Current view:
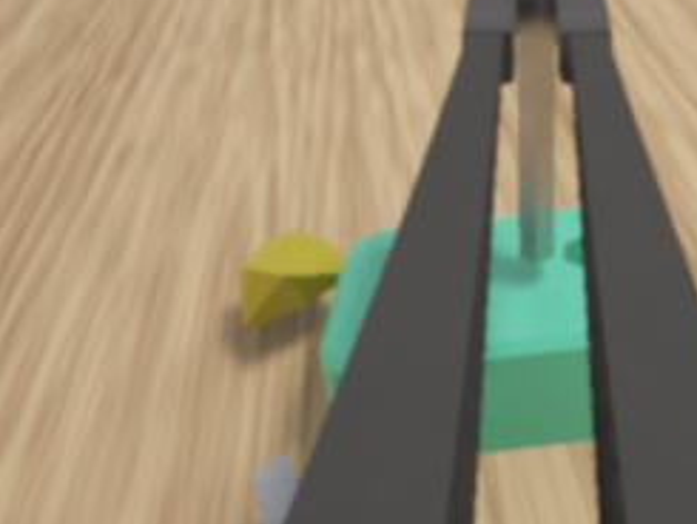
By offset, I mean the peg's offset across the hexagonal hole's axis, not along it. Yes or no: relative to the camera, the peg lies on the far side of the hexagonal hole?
No
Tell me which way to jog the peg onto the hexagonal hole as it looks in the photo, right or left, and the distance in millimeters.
Right, 9.2 millimeters
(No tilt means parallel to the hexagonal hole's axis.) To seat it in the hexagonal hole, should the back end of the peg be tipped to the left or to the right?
left
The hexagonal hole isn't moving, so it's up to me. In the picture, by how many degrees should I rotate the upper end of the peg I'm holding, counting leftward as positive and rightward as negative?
6°
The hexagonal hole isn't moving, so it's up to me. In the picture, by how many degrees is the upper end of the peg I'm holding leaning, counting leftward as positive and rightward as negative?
-6°
